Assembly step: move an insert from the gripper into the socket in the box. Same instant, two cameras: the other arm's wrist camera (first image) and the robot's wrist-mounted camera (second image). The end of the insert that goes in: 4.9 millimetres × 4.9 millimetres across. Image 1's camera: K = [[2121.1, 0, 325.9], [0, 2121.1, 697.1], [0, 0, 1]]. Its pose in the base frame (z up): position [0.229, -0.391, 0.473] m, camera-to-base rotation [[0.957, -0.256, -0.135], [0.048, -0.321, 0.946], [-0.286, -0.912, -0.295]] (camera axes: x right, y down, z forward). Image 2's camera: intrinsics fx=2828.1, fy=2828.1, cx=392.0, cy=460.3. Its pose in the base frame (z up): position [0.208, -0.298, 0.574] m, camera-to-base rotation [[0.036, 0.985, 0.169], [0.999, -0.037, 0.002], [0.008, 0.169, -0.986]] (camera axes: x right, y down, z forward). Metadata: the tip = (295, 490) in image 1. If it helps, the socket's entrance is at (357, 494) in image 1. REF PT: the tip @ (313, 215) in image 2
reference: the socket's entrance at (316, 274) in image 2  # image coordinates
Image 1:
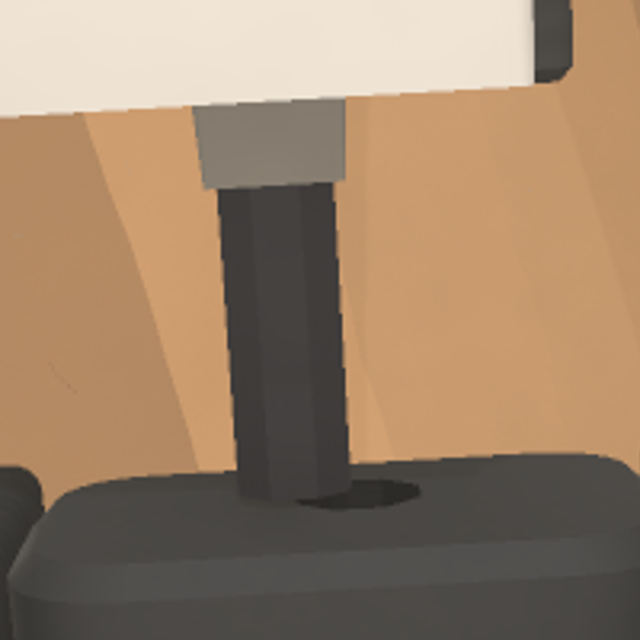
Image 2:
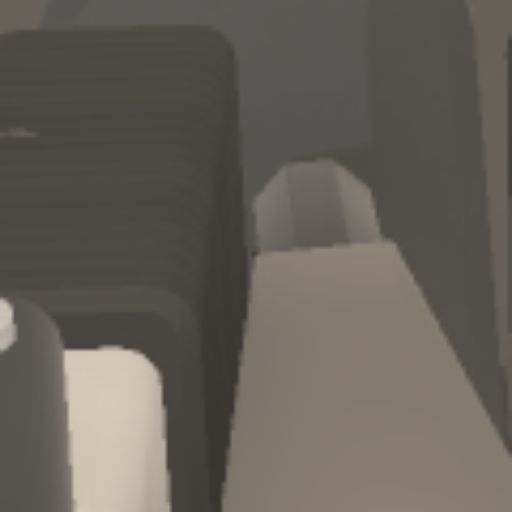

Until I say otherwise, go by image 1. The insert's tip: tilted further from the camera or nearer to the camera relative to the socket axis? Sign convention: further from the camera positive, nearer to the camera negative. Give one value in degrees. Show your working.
Tip at (295, 490)
10 mm back along its center line: (280, 257)
If it were straight, that would be at (280, 259)
The difference has a component of 1.8 px further from the camera
At about 2.88 px/mm, that's 1.8 / 2.88 = 0.6 mm
Its tail end leans asin(0.6 / 10) = 3° that way, so its tip points nearer to the camera
Final answer: -3
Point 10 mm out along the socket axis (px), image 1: (345, 262)
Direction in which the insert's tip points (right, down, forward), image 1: [0.06, 0.96, 0.26]
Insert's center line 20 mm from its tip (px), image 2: (342, 385)
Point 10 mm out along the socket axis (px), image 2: (314, 357)
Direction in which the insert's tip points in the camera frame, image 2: [-0.08, -0.38, 0.92]
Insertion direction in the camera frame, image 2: [-0.02, -0.39, 0.92]
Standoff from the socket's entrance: 0.3 mm
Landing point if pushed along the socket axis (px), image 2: (313, 213)
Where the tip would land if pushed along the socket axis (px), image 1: (295, 497)
